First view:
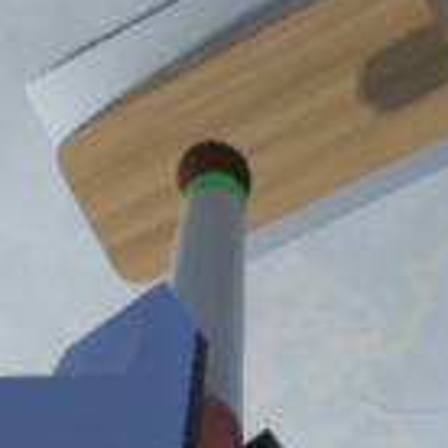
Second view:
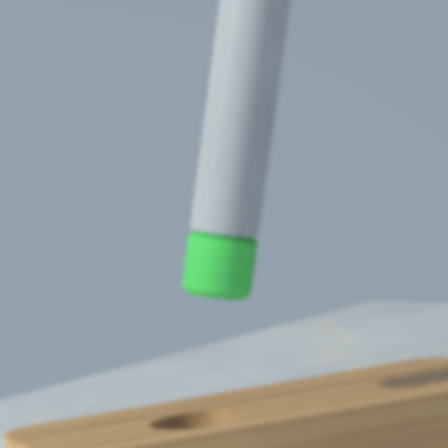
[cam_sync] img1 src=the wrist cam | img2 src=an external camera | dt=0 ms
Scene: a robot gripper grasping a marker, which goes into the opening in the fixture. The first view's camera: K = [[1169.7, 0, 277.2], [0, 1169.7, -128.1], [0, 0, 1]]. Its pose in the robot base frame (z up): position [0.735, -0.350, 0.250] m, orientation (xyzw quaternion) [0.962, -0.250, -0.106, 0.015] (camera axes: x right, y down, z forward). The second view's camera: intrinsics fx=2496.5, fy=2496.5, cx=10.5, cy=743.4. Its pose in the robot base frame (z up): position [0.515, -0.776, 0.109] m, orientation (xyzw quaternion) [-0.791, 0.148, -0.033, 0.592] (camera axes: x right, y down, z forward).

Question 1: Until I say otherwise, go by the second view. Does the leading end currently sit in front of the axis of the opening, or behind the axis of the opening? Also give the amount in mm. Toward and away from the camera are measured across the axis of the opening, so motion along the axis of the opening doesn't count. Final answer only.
Behind, 1.6 mm
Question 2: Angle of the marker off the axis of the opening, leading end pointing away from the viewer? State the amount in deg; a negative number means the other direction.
-3
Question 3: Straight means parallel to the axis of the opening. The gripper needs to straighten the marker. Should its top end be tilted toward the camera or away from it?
toward
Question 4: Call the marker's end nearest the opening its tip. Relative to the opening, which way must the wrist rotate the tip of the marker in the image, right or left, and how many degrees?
Right, 13 degrees
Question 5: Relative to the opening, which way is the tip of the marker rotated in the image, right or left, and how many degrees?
Left, 13 degrees
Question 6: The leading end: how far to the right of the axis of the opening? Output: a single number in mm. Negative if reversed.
5.5
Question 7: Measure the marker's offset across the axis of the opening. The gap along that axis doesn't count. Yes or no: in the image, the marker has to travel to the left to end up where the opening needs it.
Yes
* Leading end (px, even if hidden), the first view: x=214, y=202
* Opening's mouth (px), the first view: x=214, y=177
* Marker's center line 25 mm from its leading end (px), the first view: x=209, y=247
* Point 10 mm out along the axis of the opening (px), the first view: x=200, y=195
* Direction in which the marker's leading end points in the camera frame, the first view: [-0.02, 0.00, 1.00]
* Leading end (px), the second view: x=216, y=296
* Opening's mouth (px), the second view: x=194, y=420
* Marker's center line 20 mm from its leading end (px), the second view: x=233, y=170
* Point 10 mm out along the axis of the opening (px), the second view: x=188, y=359
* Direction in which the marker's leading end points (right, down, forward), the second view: [-0.11, 0.96, 0.27]
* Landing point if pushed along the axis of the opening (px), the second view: x=227, y=414
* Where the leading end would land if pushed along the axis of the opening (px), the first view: x=239, y=166
